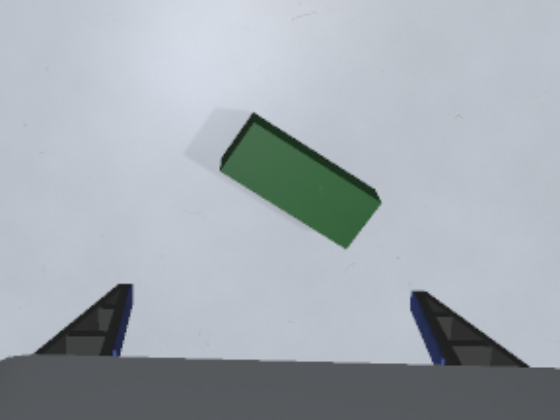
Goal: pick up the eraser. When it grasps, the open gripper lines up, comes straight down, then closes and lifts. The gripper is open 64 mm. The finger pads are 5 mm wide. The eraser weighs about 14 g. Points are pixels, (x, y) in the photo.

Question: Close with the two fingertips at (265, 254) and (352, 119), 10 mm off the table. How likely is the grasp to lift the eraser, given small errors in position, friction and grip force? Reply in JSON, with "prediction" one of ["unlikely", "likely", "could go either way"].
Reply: {"prediction": "could go either way"}
